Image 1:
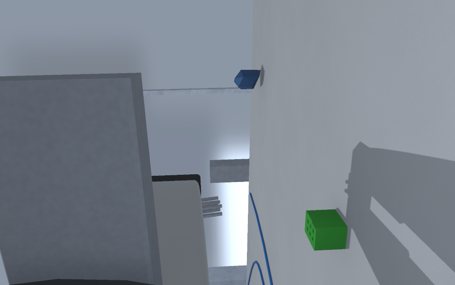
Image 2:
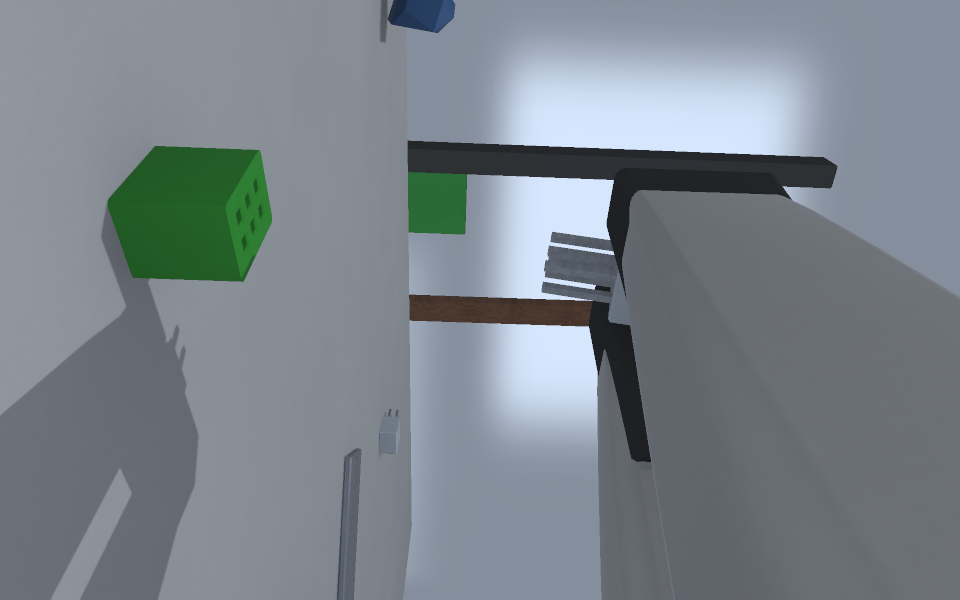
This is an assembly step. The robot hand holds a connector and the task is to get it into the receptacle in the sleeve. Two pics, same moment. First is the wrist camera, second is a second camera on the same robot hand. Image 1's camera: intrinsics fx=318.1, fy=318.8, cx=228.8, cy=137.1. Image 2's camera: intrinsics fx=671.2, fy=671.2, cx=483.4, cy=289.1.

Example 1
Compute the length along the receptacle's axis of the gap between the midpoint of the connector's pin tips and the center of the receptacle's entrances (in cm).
3.6

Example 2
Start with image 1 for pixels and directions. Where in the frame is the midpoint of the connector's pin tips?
x=220, y=205

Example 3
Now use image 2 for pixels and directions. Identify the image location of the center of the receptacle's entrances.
x=251, y=214

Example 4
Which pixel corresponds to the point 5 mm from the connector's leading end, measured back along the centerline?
x=583, y=267

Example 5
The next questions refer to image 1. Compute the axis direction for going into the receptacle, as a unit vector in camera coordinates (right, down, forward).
[1.00, -0.03, 0.04]

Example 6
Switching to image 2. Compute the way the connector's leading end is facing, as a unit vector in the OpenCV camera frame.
[-0.98, -0.16, 0.13]

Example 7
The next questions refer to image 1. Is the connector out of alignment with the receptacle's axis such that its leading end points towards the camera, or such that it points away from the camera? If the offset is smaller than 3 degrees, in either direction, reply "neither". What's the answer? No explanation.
Away

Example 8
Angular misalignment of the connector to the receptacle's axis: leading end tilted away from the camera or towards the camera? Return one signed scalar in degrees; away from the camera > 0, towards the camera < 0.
10

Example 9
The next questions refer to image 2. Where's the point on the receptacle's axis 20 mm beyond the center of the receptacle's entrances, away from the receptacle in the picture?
x=420, y=220

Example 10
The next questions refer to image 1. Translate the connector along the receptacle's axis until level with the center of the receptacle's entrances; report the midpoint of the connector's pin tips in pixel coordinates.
x=307, y=202

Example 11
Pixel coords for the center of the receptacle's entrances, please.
x=310, y=229

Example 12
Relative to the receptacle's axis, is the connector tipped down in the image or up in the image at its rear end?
Down

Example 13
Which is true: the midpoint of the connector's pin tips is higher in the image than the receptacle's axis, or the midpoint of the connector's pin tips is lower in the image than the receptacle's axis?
Higher

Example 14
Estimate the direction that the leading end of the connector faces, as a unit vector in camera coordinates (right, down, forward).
[0.97, -0.09, 0.23]

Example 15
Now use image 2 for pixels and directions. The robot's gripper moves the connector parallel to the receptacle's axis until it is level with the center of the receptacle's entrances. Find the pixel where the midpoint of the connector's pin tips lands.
x=275, y=251

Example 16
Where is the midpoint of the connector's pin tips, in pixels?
x=546, y=261

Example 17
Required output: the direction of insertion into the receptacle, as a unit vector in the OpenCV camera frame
[-1.00, -0.03, -0.02]

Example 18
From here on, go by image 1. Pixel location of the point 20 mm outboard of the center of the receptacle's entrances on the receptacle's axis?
x=261, y=232

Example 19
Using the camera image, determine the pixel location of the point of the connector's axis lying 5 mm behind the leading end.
x=208, y=207

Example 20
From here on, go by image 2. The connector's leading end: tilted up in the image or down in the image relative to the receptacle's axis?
Up

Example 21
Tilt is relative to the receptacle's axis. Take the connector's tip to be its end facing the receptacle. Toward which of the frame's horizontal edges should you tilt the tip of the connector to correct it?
Toward the bottom edge
